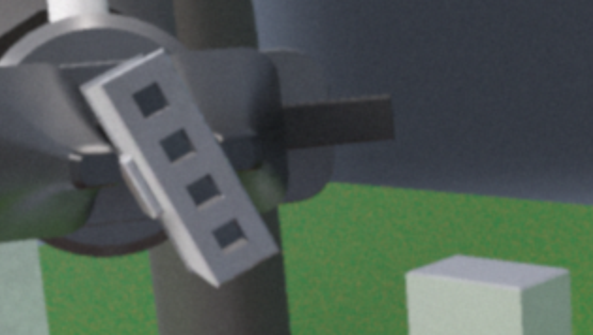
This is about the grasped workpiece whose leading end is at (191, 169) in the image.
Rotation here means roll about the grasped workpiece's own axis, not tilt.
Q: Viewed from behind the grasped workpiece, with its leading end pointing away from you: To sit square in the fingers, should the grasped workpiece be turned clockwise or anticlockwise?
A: Anticlockwise
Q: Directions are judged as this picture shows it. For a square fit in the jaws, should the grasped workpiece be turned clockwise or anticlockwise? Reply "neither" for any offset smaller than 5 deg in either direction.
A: Clockwise
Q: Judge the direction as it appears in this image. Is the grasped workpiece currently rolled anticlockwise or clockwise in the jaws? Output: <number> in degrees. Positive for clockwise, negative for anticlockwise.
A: -24
